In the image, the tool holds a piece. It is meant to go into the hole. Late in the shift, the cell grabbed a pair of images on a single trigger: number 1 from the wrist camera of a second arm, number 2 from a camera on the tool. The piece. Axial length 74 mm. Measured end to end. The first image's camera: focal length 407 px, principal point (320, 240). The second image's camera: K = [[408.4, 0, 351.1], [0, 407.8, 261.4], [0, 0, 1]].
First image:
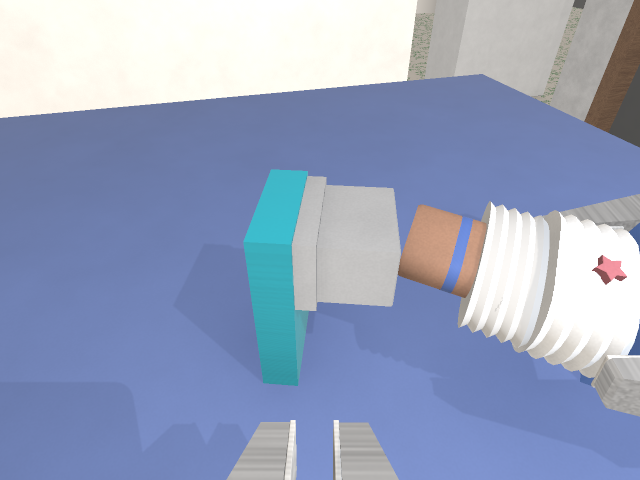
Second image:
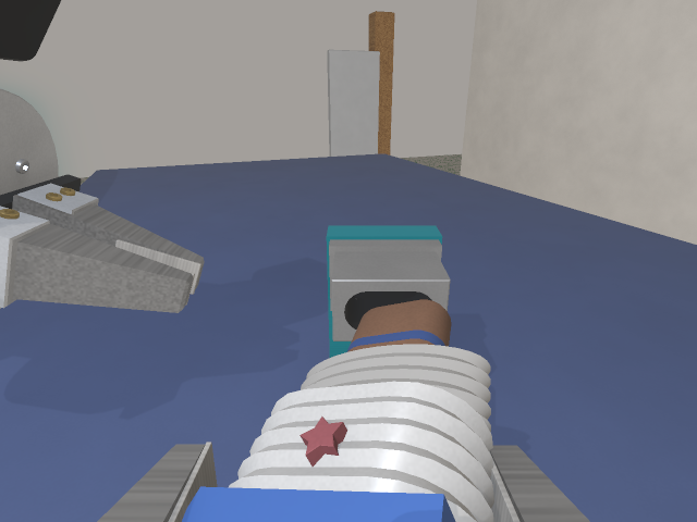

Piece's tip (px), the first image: (407, 238)
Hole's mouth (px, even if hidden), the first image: (393, 244)
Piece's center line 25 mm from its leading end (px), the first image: (484, 262)
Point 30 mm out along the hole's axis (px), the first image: (489, 249)
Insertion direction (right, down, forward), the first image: [-1.00, -0.05, 0.07]
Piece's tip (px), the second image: (405, 321)
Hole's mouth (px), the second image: (389, 312)
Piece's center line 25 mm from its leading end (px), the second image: (387, 384)
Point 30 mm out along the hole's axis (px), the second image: (400, 376)
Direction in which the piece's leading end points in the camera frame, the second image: [0.28, -0.47, 0.84]
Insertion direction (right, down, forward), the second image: [0.01, -0.38, 0.92]
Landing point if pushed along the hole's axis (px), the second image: (403, 313)
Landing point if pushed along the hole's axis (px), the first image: (392, 237)
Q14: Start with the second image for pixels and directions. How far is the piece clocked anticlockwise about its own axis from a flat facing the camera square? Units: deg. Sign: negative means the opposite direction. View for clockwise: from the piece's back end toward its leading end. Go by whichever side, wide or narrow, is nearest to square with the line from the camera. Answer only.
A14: 30.8
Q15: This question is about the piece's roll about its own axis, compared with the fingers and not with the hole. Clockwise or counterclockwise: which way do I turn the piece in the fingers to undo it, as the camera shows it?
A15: clockwise
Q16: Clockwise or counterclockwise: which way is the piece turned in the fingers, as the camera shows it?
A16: counterclockwise
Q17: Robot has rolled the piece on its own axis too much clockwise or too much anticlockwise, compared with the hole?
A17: anticlockwise
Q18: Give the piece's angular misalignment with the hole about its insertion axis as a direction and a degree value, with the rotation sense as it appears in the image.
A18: anticlockwise 20.9 deg
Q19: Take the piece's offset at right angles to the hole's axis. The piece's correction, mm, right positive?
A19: -3.8 mm
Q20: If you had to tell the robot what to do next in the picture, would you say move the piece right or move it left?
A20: I'd say move it left.
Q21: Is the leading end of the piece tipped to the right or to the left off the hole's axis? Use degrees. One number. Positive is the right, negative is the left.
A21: 16.8
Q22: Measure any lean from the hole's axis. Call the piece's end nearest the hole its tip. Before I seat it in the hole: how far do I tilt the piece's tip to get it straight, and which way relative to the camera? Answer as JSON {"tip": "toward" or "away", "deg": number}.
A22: {"tip": "away", "deg": 3.5}
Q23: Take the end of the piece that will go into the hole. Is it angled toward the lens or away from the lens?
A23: Toward the lens
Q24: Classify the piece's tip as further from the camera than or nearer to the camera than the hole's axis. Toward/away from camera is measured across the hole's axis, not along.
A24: Further
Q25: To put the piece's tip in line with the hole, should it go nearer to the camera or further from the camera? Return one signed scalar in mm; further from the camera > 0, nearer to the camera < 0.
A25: -1.2
